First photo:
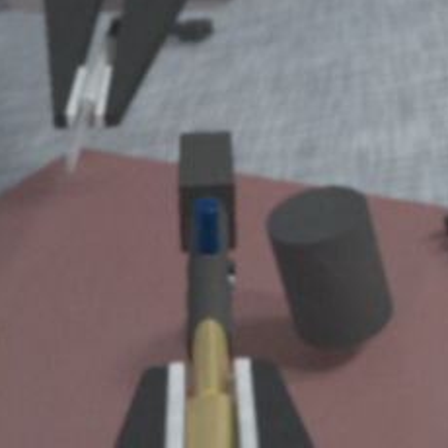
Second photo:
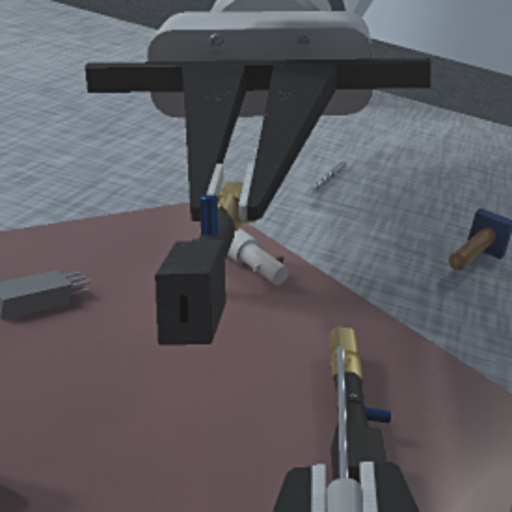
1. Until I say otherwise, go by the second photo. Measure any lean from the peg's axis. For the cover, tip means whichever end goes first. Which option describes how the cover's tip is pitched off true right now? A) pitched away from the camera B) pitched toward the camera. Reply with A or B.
B

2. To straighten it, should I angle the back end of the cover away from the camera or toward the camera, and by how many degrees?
Toward the camera, 10 degrees

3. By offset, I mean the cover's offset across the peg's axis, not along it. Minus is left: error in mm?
-29.2 mm

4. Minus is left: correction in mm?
29.2 mm

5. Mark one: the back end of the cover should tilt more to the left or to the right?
left

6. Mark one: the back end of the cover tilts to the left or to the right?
right
